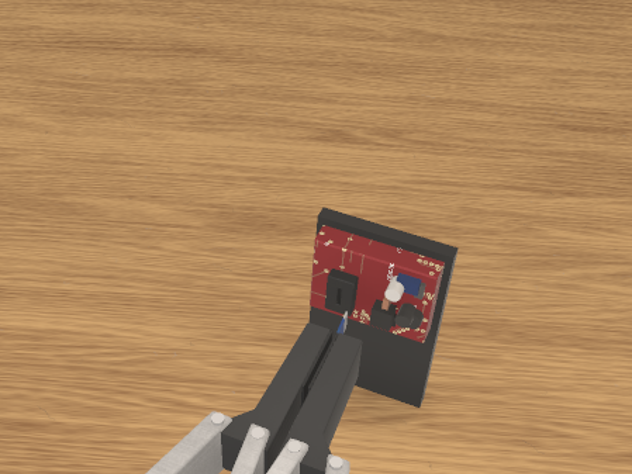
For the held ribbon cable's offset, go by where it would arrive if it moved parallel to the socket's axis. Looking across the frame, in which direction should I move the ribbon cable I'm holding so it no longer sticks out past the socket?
To the left.

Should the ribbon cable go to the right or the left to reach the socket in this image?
The left

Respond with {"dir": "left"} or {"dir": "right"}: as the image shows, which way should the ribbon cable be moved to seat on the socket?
{"dir": "left"}
